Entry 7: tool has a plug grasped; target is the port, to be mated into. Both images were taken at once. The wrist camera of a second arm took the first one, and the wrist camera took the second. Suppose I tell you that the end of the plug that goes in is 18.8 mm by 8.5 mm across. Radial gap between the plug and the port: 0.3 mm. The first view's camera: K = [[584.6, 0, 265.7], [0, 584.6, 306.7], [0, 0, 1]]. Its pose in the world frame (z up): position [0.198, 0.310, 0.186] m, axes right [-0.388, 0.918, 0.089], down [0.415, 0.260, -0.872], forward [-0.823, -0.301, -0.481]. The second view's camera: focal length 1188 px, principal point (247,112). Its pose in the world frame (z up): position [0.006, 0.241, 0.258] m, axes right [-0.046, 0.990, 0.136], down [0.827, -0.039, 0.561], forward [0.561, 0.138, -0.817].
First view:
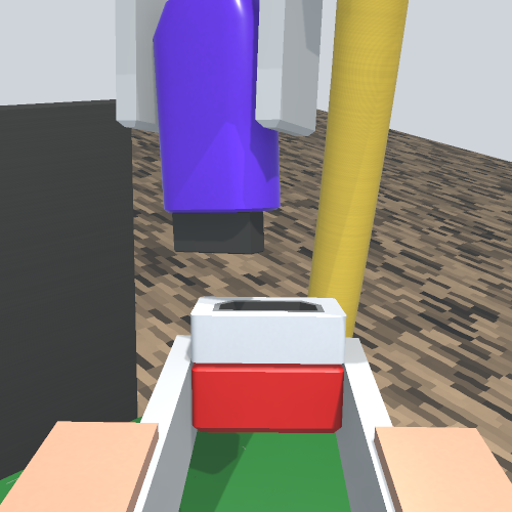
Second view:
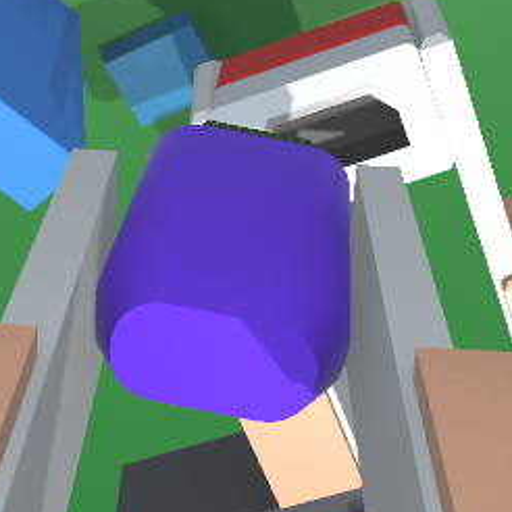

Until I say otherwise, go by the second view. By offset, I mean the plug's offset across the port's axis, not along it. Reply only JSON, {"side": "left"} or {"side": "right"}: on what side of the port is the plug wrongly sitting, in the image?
{"side": "left"}
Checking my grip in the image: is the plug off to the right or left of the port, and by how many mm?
Left, 10.4 mm
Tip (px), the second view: (253,159)
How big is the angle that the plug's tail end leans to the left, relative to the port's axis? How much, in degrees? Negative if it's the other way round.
2
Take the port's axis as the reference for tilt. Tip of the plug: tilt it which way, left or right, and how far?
2° to the left
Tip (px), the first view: (223,250)
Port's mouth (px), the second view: (332,139)
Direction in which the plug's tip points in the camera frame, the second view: [0.08, -0.35, 0.93]
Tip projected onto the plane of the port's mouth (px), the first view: (223,300)
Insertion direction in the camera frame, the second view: [0.04, -0.34, 0.94]
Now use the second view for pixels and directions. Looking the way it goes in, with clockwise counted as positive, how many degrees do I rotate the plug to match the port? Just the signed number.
-31
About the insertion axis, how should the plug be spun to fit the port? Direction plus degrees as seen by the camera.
CCW 31°
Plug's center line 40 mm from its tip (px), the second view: (221,319)
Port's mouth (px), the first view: (268,305)
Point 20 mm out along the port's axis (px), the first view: (269,205)
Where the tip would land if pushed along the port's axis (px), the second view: (256,130)
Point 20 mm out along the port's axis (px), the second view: (337,198)
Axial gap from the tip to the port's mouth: 10.5 mm
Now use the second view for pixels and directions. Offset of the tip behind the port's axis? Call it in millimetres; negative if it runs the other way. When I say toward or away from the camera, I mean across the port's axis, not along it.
-1.2
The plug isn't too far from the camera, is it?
No, it isn't.
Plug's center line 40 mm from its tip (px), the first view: (213,44)
